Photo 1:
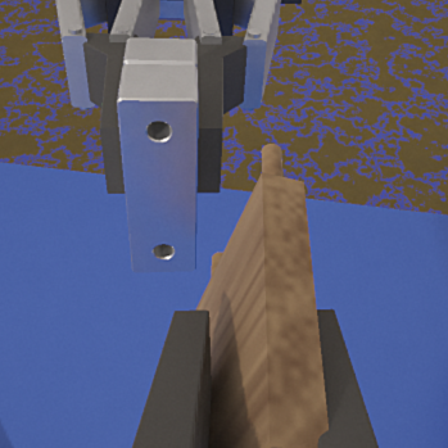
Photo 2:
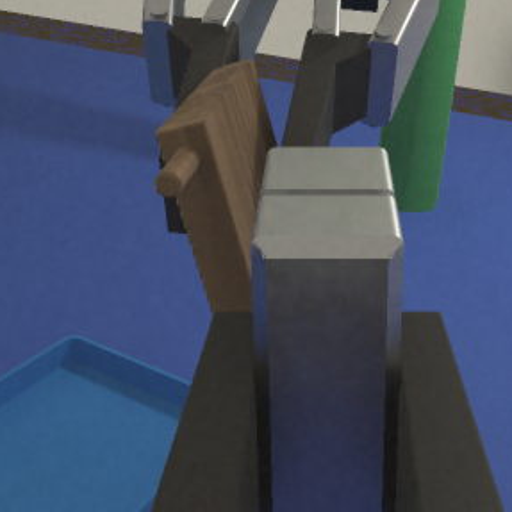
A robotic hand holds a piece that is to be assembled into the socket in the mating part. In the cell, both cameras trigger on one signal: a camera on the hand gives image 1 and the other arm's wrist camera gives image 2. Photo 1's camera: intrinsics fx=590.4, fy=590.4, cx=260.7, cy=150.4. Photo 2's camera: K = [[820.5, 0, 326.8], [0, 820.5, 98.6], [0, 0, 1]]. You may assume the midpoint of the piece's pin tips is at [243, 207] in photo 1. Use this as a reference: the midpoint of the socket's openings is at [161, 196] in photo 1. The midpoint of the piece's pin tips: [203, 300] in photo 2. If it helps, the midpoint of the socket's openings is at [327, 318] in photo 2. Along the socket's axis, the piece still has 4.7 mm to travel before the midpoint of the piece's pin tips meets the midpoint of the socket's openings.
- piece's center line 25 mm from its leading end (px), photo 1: [243, 289]
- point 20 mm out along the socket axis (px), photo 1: [158, 255]
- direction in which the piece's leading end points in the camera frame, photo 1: [-0.02, -0.68, 0.74]
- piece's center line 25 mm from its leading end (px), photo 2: [231, 239]
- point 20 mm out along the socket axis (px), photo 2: [327, 257]
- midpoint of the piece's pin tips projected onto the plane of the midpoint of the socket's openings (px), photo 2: [199, 316]
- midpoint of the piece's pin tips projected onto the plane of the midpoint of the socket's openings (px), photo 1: [242, 194]
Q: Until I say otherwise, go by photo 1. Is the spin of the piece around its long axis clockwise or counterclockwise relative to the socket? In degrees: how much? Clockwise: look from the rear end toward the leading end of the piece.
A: 14° clockwise
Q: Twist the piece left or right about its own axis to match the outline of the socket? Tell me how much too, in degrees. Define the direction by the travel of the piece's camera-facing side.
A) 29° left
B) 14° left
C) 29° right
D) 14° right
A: B
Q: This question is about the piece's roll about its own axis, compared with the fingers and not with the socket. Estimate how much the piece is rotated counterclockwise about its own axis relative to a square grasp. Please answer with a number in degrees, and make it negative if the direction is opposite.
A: -19
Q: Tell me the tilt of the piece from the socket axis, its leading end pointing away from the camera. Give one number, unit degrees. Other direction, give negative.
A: -4
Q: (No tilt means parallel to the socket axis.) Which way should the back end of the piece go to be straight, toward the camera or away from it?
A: Toward the camera, by 4°.
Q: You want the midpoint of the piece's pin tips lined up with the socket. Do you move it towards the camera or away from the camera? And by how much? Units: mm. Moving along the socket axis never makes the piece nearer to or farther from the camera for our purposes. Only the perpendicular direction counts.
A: 0.4 mm towards
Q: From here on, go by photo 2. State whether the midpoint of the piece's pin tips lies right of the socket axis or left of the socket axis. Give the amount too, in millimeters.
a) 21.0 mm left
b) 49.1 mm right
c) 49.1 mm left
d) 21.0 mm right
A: a
